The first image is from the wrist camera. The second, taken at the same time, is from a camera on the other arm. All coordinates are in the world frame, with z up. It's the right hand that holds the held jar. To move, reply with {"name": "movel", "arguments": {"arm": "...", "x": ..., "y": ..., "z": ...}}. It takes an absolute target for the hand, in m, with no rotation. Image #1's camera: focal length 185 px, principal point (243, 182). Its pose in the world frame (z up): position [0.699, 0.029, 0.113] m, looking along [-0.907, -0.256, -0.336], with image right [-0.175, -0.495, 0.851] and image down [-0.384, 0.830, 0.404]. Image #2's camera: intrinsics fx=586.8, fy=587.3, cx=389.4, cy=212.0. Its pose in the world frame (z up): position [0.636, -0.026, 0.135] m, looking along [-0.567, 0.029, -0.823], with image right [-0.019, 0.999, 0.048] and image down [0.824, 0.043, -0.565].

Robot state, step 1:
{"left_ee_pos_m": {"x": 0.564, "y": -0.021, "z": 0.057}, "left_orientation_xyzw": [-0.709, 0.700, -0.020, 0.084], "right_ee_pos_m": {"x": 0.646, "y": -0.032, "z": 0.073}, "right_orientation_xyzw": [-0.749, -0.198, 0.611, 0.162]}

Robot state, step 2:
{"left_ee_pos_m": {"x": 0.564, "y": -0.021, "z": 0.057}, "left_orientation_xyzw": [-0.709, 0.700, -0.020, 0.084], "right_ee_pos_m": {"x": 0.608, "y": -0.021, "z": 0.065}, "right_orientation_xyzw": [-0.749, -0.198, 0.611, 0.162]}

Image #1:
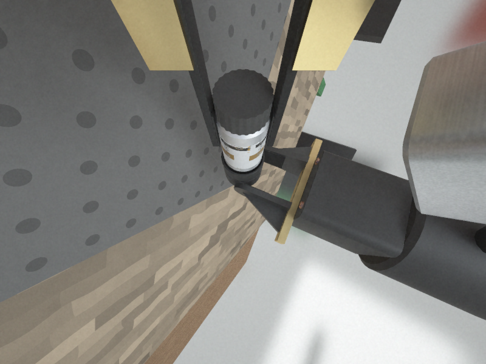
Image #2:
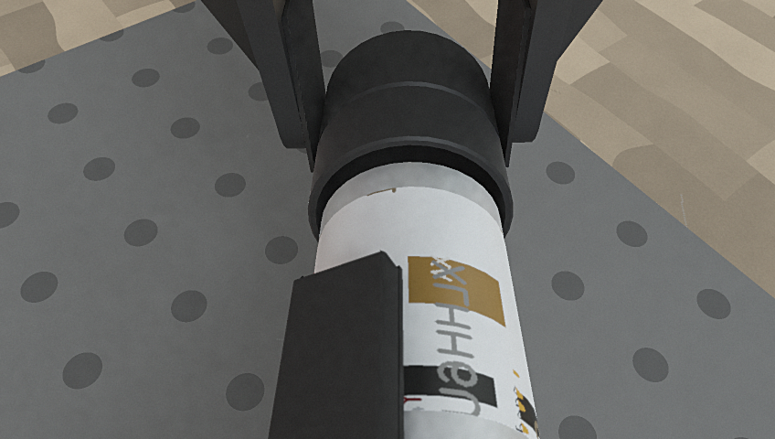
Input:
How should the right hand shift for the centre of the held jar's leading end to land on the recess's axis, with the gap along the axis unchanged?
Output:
{"name": "movel", "arguments": {"arm": "right", "x": 0.608, "y": -0.021, "z": 0.065}}
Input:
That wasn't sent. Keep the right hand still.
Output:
{"name": "movel", "arguments": {"arm": "right", "x": 0.608, "y": -0.021, "z": 0.065}}
